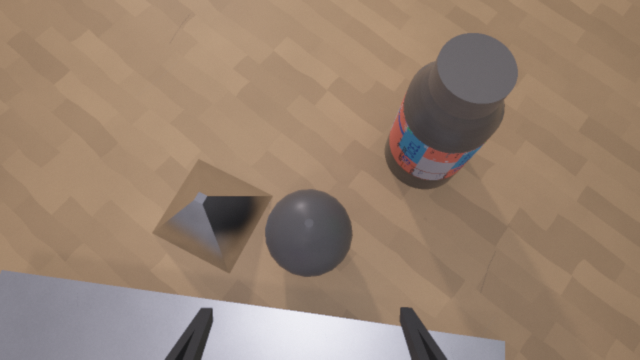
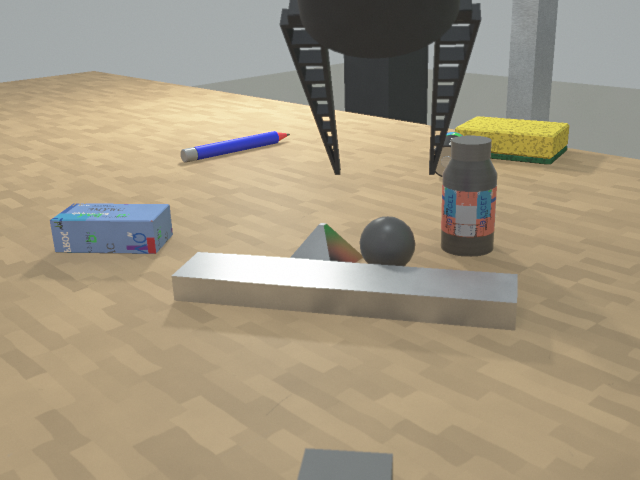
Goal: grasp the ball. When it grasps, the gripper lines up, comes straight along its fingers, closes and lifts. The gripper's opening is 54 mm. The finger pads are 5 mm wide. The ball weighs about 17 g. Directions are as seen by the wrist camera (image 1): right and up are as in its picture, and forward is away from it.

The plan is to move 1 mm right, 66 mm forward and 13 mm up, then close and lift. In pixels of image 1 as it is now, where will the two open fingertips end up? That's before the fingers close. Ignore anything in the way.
(251, 238) and (377, 239)

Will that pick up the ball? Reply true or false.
true
